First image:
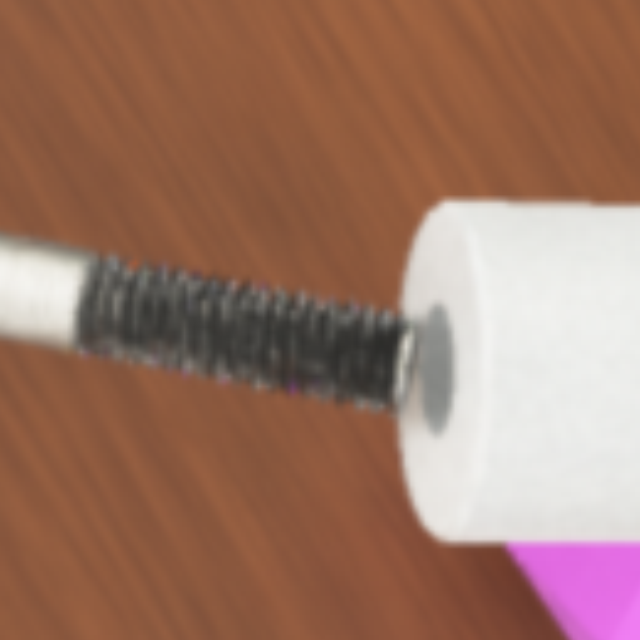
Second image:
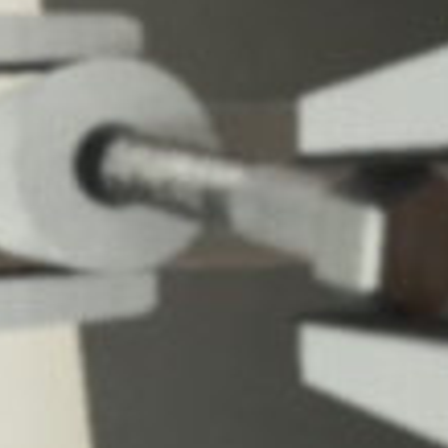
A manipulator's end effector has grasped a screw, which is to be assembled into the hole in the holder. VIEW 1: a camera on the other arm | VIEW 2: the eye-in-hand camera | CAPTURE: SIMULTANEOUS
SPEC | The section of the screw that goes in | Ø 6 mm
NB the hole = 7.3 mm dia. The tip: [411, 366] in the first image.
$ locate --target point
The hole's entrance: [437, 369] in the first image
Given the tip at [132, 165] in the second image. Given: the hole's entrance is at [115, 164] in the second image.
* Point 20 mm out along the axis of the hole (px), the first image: [63, 364]
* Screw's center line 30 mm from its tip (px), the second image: [364, 231]
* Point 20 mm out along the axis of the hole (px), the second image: [172, 161]
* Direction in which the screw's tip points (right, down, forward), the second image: [-0.45, -0.09, 0.89]
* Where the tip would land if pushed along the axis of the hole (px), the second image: [130, 165]
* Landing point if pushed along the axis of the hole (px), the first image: [431, 366]
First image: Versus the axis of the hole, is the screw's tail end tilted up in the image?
Yes
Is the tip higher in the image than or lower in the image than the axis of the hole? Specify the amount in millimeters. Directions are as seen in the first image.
Higher, 0.2 mm
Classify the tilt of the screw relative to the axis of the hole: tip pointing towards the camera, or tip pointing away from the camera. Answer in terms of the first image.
Towards
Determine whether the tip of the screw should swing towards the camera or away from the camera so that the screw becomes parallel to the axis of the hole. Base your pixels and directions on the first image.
Away
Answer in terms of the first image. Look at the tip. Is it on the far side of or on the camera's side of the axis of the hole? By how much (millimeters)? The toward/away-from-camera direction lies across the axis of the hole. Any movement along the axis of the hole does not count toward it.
Far side, 1.2 mm
